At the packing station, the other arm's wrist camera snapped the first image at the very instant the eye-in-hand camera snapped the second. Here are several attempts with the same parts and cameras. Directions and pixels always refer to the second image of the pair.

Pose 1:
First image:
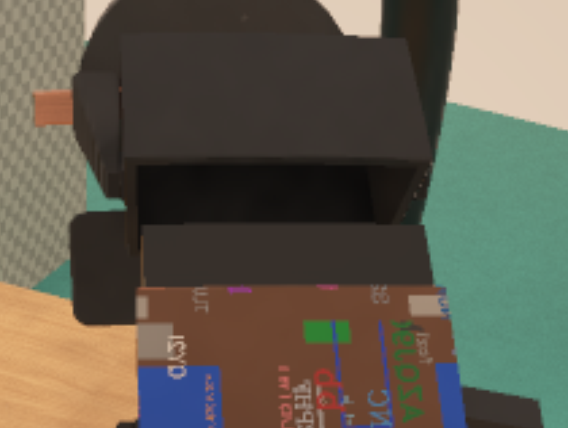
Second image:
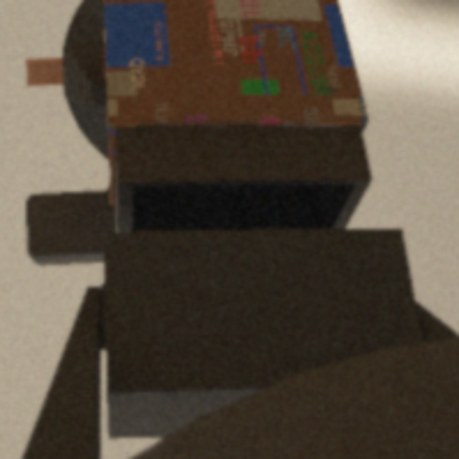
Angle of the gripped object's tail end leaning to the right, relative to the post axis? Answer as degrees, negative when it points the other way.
0
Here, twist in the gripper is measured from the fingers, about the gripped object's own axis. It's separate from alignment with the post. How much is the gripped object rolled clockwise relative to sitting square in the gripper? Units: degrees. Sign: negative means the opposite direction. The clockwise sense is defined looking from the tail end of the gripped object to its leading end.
0
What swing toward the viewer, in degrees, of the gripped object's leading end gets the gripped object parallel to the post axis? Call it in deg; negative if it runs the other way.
0
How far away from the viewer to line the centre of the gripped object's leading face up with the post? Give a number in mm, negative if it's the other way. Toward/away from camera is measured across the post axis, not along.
0.0
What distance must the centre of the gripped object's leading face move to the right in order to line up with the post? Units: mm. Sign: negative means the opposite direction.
0.0
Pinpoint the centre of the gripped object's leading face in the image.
(243, 270)

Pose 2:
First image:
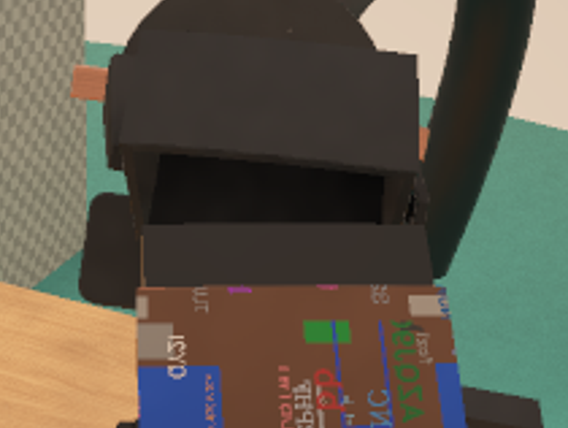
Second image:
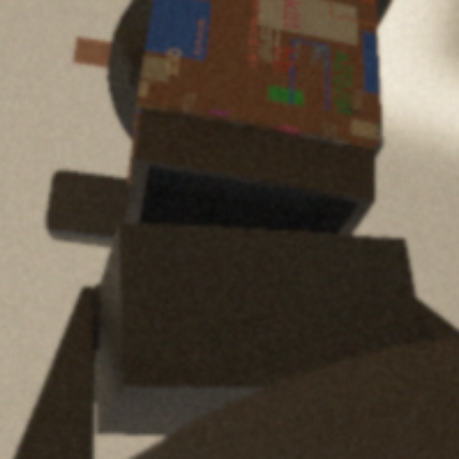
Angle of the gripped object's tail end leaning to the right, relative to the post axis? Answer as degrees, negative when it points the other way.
10
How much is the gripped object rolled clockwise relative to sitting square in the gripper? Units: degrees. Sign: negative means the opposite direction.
8
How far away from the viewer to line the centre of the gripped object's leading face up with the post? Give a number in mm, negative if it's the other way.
5.6
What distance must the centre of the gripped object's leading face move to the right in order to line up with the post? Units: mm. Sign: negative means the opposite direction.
-1.0
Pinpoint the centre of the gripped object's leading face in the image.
(242, 270)

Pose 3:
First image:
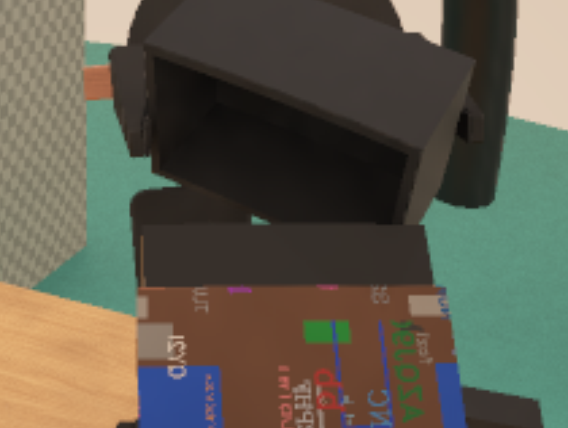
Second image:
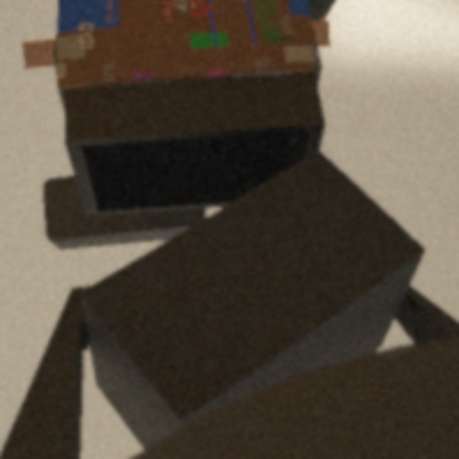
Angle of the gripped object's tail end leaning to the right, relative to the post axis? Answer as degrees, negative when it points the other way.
34
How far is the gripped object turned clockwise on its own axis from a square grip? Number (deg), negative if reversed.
-3
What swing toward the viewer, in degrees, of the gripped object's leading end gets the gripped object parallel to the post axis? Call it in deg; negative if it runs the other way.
7
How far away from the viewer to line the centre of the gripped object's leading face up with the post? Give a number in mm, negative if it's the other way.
-5.8
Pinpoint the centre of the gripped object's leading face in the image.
(204, 271)
